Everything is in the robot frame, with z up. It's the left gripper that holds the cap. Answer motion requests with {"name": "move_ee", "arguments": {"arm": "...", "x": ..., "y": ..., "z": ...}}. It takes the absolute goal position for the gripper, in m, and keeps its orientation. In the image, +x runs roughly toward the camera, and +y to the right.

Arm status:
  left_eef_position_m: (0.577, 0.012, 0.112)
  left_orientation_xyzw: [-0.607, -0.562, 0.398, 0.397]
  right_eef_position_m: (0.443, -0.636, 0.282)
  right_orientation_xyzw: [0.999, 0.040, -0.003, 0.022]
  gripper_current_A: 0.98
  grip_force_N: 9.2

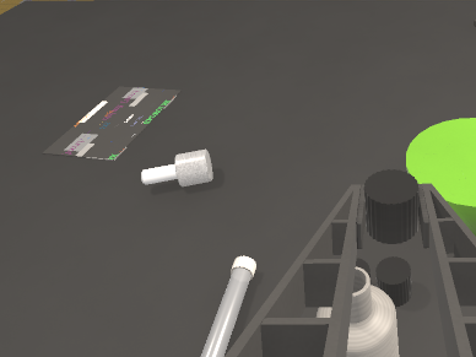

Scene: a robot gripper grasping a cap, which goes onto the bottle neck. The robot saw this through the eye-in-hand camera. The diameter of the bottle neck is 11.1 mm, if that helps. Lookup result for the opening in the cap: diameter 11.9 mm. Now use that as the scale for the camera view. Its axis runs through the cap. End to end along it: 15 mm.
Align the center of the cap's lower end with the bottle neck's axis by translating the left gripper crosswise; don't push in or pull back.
{"name": "move_ee", "arguments": {"arm": "left", "x": 0.584, "y": -0.001, "z": 0.112}}
